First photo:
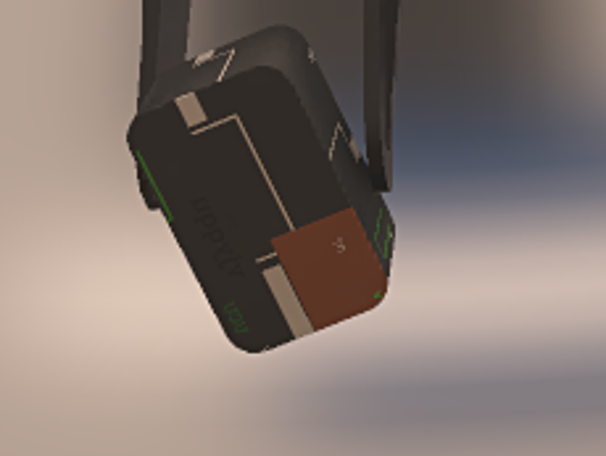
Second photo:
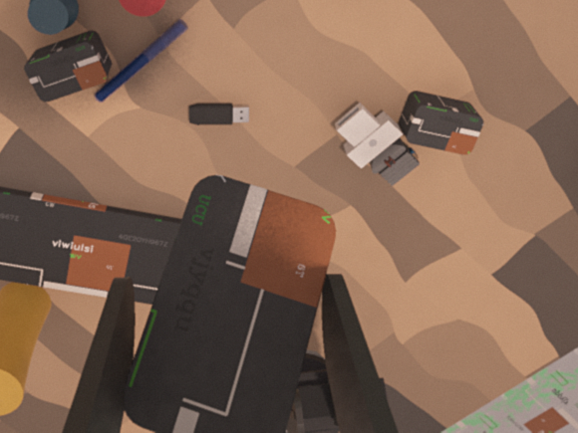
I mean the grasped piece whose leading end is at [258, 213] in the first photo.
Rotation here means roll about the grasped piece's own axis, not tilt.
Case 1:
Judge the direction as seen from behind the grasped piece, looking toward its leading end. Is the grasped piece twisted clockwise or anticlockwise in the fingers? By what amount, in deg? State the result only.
19° clockwise

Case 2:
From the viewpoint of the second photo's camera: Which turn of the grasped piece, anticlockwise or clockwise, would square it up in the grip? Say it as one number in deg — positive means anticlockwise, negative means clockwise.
19

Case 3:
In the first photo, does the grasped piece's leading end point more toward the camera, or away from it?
toward

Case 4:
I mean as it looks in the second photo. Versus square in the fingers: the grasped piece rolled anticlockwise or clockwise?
clockwise

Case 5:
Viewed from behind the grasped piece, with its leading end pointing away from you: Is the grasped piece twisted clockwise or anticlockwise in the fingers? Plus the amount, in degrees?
19° clockwise
